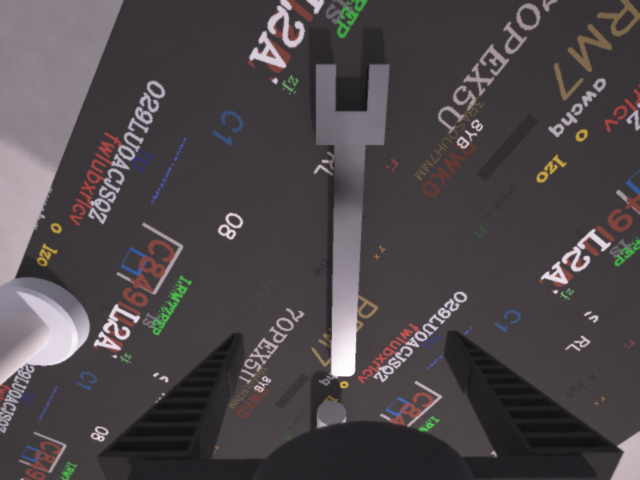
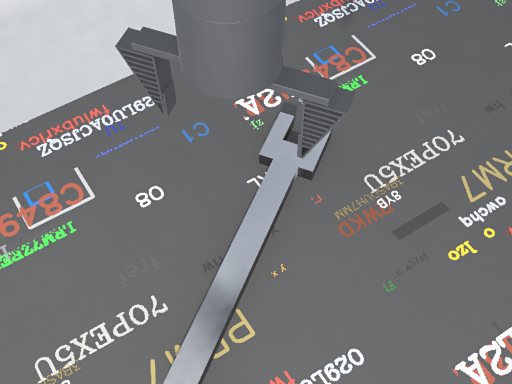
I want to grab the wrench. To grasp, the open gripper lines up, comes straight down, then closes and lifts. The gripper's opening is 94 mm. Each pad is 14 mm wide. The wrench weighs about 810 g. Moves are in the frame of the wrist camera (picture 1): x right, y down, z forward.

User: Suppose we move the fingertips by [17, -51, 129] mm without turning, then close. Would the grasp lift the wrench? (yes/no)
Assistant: yes

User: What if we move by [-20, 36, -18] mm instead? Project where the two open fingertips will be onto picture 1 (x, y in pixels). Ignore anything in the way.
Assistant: [185, 446] and [413, 444]

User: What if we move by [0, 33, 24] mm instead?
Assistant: [254, 390] and [427, 388]

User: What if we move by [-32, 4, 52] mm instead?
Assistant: [212, 323] and [361, 322]

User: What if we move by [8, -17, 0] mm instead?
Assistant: [262, 308] and [463, 306]

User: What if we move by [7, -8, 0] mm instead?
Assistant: [258, 327] and [459, 325]

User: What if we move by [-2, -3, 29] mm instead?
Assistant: [252, 322] and [420, 320]

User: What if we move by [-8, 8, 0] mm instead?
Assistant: [227, 361] and [428, 359]

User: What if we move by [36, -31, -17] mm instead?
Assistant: [321, 284] and [548, 281]
